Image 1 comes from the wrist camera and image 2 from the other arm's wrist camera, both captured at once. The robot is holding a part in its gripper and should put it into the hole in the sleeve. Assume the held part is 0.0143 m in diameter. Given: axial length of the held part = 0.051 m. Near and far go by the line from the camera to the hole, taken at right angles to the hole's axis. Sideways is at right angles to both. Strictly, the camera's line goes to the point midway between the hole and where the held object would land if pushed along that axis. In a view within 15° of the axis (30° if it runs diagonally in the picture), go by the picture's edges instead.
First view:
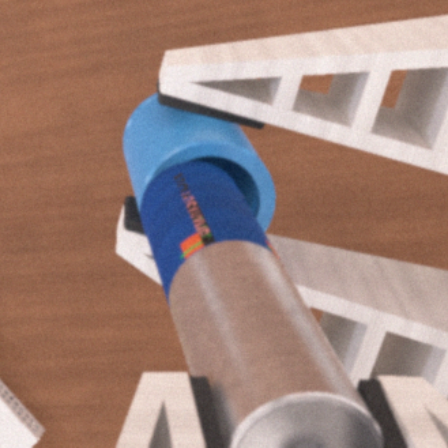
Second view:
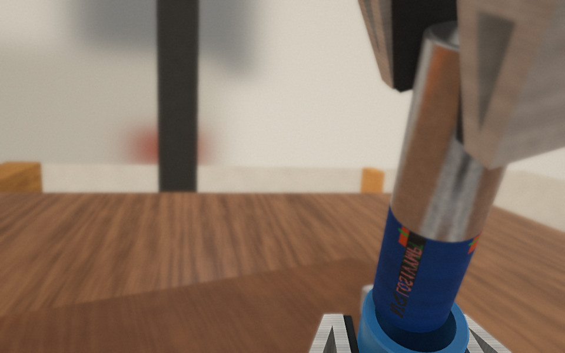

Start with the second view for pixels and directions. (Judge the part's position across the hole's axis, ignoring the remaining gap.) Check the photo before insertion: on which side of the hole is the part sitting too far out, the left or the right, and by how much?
The left, 1.7 mm

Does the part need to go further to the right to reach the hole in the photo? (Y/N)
Y

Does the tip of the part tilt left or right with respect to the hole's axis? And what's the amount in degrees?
1° left

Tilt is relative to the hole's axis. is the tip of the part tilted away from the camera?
yes

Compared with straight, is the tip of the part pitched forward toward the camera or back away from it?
The tip is pitched back away from the camera.

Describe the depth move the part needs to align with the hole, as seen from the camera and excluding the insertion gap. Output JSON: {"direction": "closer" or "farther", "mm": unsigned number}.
{"direction": "closer", "mm": 2.2}

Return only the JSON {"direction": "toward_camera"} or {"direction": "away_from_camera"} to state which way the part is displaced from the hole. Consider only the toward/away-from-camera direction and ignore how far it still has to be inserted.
{"direction": "away_from_camera"}
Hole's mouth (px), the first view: (208, 204)
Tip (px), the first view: (190, 206)
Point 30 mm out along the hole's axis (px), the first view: (260, 323)
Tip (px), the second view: (409, 300)
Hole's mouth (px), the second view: (414, 316)
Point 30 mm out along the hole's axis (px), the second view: (453, 186)
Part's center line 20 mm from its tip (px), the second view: (432, 223)
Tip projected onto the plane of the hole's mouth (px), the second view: (408, 304)
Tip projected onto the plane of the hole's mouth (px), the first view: (188, 203)

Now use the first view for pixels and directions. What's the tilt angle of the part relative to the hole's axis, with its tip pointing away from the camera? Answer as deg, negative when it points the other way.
-1
